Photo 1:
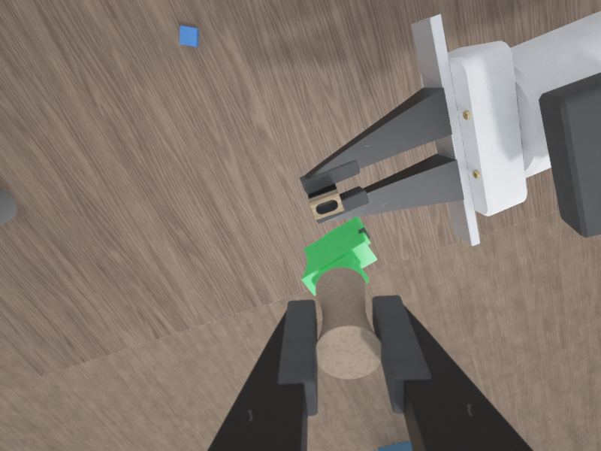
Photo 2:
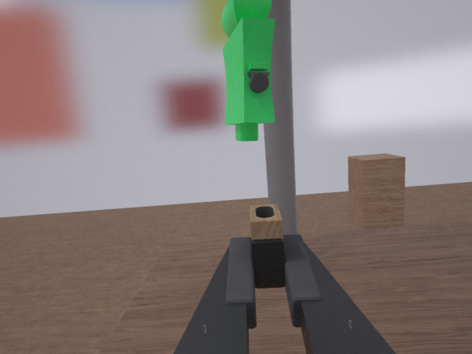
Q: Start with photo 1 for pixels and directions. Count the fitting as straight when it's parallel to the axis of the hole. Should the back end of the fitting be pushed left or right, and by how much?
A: Right, 3°
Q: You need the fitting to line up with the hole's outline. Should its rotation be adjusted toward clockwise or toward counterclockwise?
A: It should be adjusted toward clockwise.
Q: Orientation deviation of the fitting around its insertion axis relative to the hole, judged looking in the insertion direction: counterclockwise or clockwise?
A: counterclockwise
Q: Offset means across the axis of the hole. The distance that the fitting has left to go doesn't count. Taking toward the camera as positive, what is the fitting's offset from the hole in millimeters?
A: -4.5 mm
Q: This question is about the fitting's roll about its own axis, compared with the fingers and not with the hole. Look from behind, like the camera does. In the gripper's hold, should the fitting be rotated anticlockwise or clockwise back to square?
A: It should be rotated clockwise by 30 degrees.
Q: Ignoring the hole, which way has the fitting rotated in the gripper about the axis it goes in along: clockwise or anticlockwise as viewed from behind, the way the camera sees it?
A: anticlockwise
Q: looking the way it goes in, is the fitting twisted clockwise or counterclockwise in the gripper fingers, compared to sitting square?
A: counterclockwise
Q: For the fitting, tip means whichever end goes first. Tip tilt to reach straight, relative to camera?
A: 3° toward the camera.
